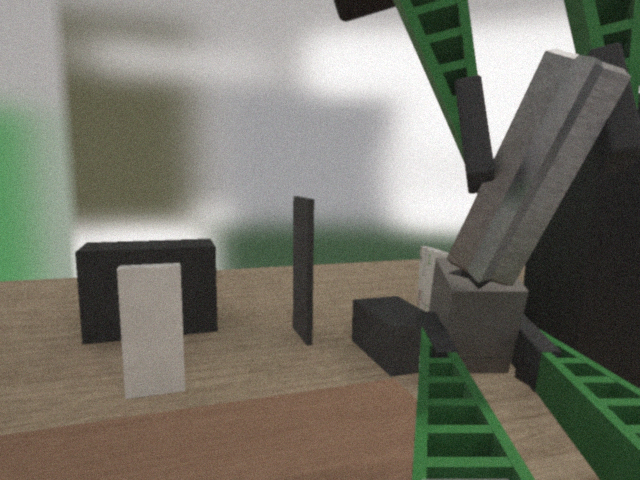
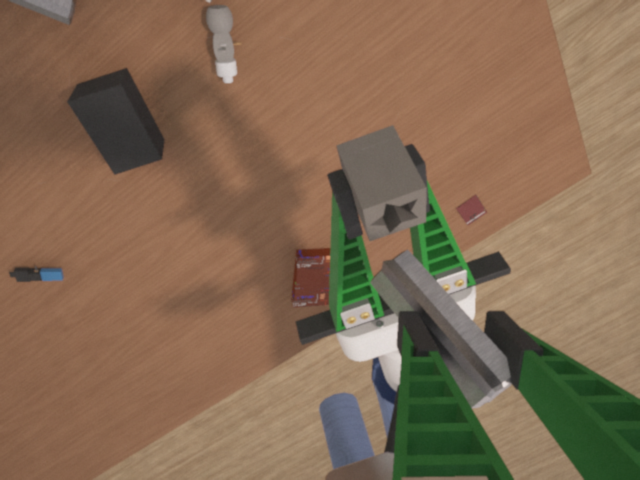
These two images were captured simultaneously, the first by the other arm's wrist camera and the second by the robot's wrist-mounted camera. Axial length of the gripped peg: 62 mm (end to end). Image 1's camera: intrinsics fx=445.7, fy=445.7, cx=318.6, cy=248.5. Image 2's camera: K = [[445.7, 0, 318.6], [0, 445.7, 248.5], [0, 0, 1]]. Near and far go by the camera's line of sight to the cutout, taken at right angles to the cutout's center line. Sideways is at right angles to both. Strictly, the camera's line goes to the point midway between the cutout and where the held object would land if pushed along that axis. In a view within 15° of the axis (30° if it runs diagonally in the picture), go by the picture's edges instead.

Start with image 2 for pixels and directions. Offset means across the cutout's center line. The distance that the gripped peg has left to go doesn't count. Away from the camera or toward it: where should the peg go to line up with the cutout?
Toward it
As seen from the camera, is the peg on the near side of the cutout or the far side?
far
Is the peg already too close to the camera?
No
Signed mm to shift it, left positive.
-10 mm
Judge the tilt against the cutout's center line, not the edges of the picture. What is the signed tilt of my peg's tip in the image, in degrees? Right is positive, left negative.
-16.2°
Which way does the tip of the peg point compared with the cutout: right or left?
Left
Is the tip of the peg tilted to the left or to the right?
The tip is tilted to the left.
